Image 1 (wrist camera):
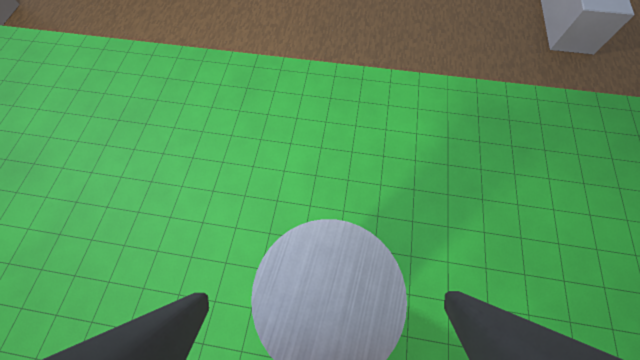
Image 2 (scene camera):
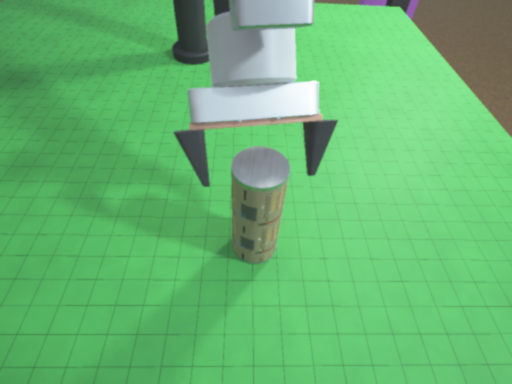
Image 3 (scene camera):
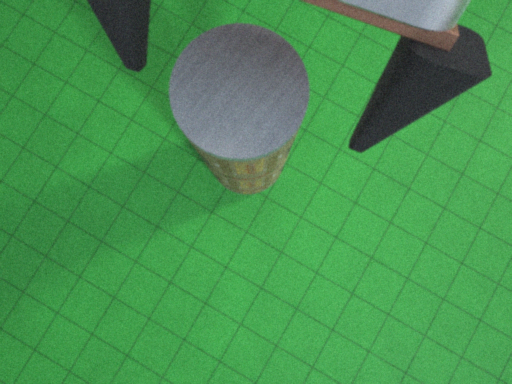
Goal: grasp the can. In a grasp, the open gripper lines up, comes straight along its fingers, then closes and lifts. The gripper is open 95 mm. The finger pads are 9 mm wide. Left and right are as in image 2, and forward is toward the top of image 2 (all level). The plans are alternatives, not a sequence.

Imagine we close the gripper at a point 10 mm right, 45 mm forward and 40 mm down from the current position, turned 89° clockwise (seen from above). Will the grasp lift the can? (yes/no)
no

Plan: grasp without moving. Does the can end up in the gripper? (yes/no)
yes

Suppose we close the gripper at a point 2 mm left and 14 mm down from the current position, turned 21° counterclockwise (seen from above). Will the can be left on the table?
No

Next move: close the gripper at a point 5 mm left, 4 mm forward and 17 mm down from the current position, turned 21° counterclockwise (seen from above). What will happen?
It's held firmly, and lifts cleanly.

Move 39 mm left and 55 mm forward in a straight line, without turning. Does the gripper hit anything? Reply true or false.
false

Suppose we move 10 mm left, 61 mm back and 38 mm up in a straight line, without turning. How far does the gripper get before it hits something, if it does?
All the way

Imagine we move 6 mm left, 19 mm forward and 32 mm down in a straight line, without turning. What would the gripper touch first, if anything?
Nothing
